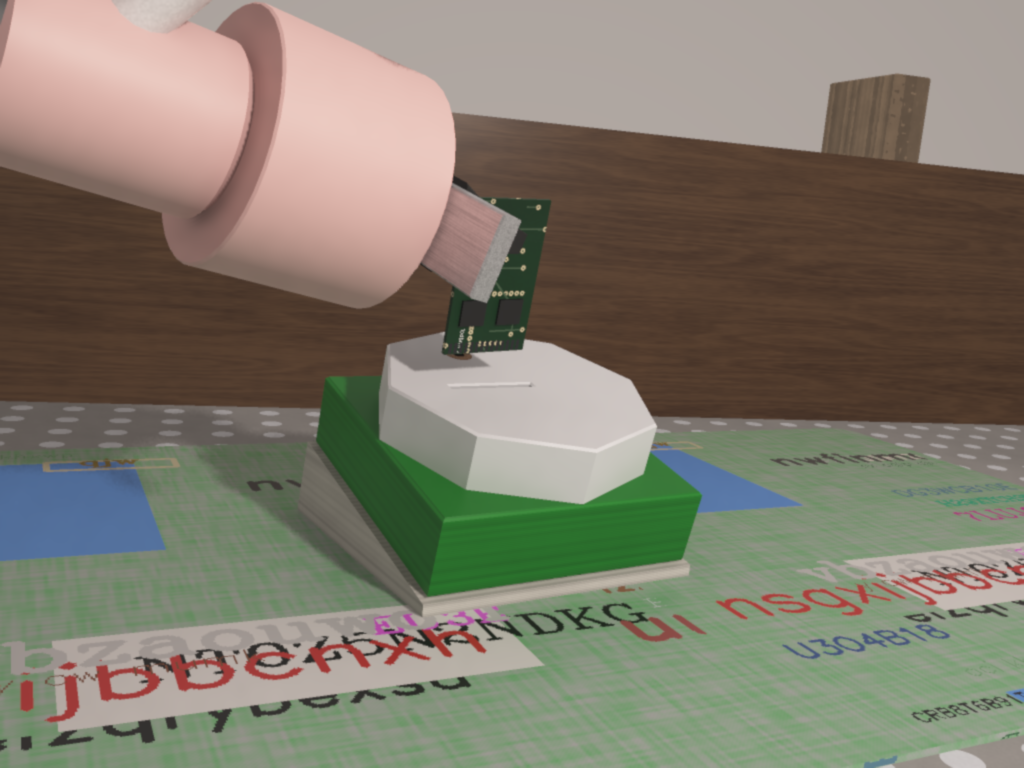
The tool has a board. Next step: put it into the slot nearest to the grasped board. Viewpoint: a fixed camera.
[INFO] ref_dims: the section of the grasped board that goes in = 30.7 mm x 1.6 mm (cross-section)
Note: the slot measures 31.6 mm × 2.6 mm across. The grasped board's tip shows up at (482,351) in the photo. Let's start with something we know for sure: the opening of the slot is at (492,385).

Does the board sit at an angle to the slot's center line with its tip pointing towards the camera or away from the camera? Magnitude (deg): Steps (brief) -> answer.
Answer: If it were straight, the board would be seen about 70° from end-on
It's seen about 69° from end-on
Its back end leans 70 - 69 = 1° towards the camera, so its tip points away from the camera
=> 1° away
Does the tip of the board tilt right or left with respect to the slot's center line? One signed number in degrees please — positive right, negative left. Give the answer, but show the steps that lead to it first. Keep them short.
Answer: Tip at (482,351)
50 mm back along its center line: (509,203)
If it were straight, that would be at (514,204)
The difference has a component of 4.8 px left
At about 3.21 px/mm, that's 4.8 / 3.21 = 1.5 mm
Its back end leans asin(1.5 / 50) = 2° that way, so its tip points right
=> 2
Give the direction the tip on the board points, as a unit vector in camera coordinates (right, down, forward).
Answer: [-0.18, 0.91, 0.38]
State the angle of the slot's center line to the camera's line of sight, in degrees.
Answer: 68
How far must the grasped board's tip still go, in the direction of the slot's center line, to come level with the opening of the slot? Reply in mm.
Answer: 11.8 mm
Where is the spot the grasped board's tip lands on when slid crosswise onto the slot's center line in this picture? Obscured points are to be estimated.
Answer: (499,353)
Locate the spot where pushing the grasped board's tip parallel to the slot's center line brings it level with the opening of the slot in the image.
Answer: (476,384)
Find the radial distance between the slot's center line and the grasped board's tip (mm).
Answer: 5.8
